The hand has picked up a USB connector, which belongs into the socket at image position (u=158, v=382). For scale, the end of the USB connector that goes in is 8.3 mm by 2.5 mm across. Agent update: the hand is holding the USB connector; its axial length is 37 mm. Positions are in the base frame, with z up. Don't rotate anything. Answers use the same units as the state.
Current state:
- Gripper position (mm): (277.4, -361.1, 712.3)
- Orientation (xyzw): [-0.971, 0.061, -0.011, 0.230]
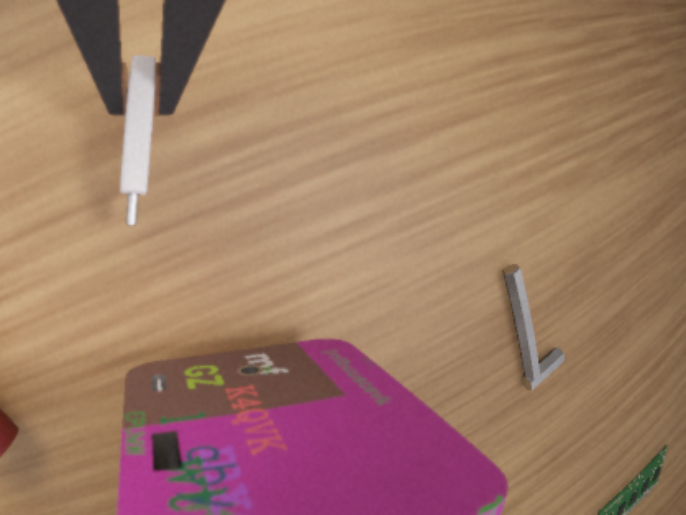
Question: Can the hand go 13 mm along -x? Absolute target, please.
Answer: (264.4, -361.1, 712.3)
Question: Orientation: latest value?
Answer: [-0.971, 0.061, -0.011, 0.230]
